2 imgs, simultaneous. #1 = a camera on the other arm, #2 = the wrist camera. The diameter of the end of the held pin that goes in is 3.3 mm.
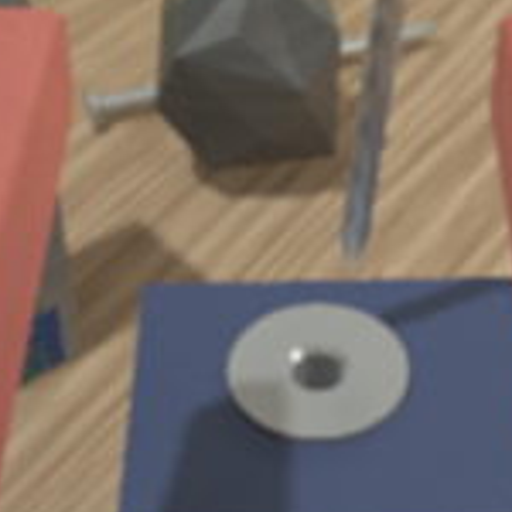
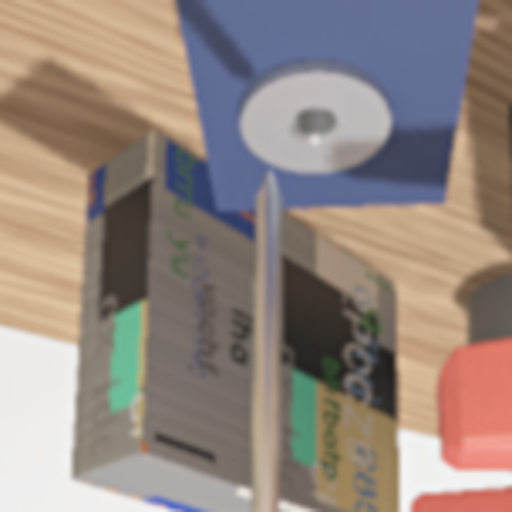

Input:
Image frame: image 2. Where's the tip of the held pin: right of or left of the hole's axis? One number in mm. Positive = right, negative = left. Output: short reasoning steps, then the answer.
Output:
Tip at (269,171), hole at (315,126)
Gap along the axis ≈ 9.5 mm
Pushed straight in, it lands at (270,108)
Its miss has a component of 45.3 px left
Scale that way ≈ 7.52 px/mm
Offset = 45.3 / 7.52 = 6.0 mm
So: -6.0
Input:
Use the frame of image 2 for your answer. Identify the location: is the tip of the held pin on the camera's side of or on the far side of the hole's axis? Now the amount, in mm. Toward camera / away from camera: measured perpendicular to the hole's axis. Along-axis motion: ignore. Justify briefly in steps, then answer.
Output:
Image 2: tip at (269,171), hole at (315,126)
Image 1: tip at (349,267), hole at (317,367)
Let g be the gap along the axis, d the offset away from image 2's camera, and s the offset to the right in image 2
s ≈ -6.0 mm
In image 2 it looks 5.2 mm out along the axis: 0.79 g + 0.62 d + 0.02 s = 5.2
In image 1 it looks 3.7 mm across the axis (right is positive): -1.0 d - 0.04 s = 3.7
Solving: g = 9.4 mm, d = -3.5 mm
So: camera's side, 3.5 mm
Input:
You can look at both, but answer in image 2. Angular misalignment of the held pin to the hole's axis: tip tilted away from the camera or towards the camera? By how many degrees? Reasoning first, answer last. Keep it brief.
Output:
If it were straight, the held pin would be seen about 54° from end-on
It's seen about 48° from end-on
Its rear end leans 54 - 48 = 6° towards the camera, so its tip points away from the camera
So: away, 6°
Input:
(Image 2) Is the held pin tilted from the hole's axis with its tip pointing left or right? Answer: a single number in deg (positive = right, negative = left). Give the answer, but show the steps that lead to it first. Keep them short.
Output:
Tip at (269,171)
30 mm back along its center line: (267,371)
If it were straight, that would be at (266,384)
The difference has a component of 0.9 px right
At about 8.29 px/mm, that's 0.9 / 8.29 = 0.1 mm
Its rear end leans asin(0.1 / 30) = 0° that way
So: 0
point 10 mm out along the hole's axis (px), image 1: (316,301)
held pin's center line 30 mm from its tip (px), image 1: (384,43)
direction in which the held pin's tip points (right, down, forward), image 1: [-0.09, 0.81, 0.58]
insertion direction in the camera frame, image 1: [0.02, 0.82, 0.57]
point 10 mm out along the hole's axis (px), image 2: (315,191)
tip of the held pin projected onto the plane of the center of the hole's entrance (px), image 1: (349,329)
